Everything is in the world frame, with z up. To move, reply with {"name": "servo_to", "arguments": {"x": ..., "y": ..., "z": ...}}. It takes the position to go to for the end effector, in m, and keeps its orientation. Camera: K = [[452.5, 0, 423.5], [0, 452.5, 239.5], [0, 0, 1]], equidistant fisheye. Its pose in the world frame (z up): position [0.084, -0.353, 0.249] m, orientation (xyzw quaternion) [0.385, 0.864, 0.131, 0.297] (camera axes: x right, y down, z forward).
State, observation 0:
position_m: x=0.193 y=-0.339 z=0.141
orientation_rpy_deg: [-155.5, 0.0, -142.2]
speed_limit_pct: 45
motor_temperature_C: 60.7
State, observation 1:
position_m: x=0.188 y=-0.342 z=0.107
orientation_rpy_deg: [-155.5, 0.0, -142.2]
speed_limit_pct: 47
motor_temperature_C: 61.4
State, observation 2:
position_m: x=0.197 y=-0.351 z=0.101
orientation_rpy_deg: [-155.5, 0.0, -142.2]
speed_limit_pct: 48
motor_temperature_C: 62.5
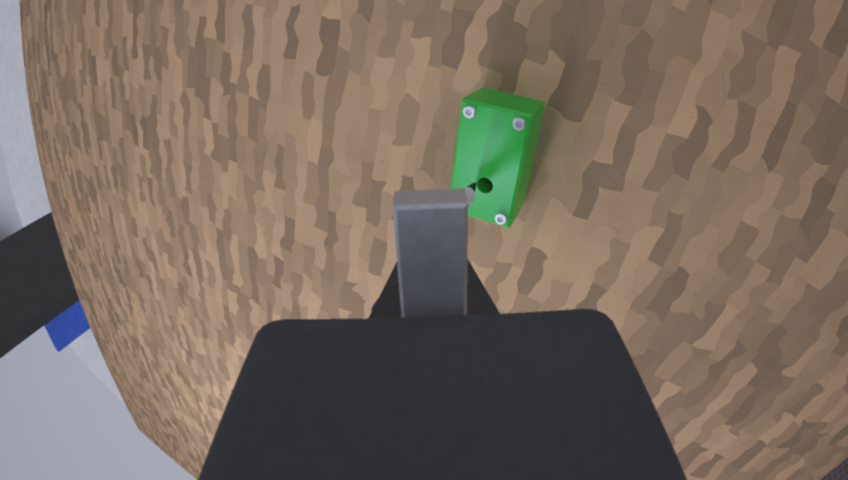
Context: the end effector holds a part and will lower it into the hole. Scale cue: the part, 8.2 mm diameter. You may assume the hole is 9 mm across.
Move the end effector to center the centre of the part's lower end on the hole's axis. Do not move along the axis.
{"name": "servo_to", "arguments": {"x": 0.196, "y": -0.346, "z": 0.101}}
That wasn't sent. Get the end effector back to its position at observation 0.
{"name": "servo_to", "arguments": {"x": 0.193, "y": -0.339, "z": 0.141}}
